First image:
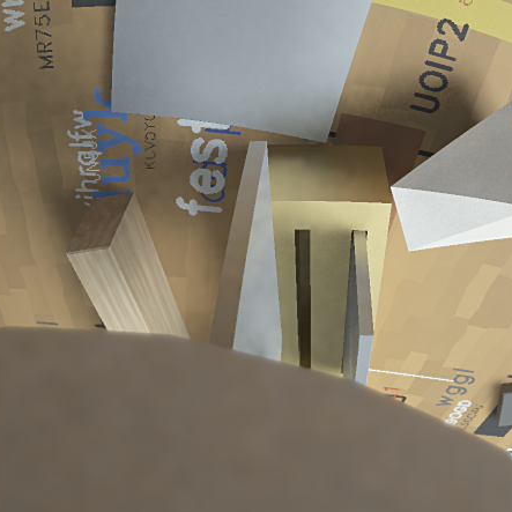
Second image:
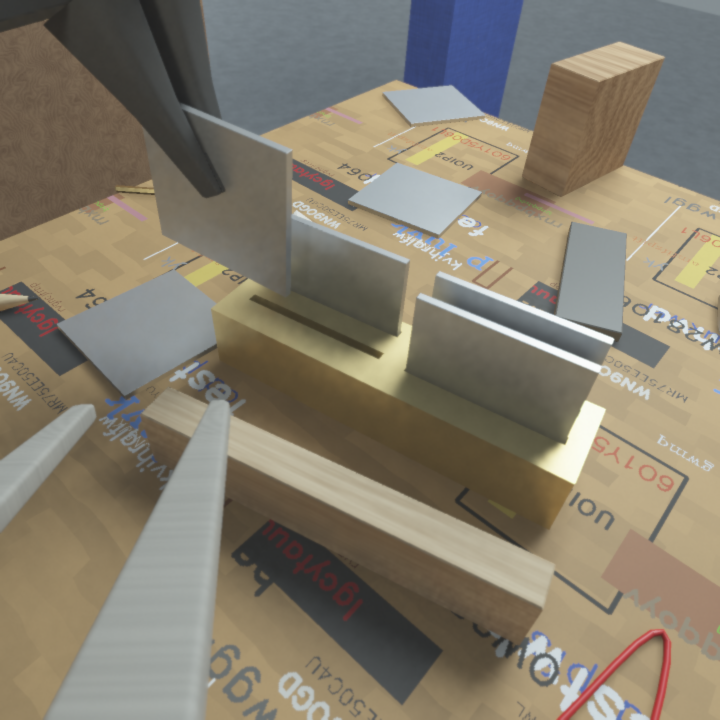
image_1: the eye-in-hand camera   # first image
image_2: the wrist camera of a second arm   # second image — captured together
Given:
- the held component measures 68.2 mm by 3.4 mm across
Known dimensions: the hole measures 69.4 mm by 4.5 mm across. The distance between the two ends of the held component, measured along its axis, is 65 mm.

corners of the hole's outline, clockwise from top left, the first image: (294, 229), (310, 229), (310, 372), (299, 372)
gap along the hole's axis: 20.6 mm
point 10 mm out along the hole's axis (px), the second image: (313, 308)
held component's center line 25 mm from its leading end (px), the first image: (259, 338)
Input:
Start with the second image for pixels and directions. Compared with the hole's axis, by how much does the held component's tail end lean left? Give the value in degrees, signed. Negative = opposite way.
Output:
-2
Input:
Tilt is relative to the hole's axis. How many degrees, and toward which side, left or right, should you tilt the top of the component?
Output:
2 degrees, left
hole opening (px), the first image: (303, 311)
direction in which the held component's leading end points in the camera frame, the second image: [-0.10, 0.67, 0.74]
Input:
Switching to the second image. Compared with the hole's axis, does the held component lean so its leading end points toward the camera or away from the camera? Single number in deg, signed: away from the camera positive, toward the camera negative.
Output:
+3
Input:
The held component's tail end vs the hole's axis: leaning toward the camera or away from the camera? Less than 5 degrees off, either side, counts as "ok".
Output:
ok
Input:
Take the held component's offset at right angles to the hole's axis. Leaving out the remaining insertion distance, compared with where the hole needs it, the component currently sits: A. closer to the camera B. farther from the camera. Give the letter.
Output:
B
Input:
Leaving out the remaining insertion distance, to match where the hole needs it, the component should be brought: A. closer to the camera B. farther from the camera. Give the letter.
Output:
A
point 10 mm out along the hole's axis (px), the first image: (303, 334)
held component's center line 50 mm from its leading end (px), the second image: (214, 157)
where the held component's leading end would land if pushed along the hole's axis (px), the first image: (274, 209)
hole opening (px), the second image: (313, 325)
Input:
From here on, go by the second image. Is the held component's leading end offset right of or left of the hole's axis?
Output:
left
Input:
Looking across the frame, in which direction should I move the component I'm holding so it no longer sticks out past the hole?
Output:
To the right.
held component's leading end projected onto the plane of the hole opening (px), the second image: (229, 300)
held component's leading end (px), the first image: (268, 257)
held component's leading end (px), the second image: (224, 263)
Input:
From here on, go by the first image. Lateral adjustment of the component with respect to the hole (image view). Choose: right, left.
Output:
Right
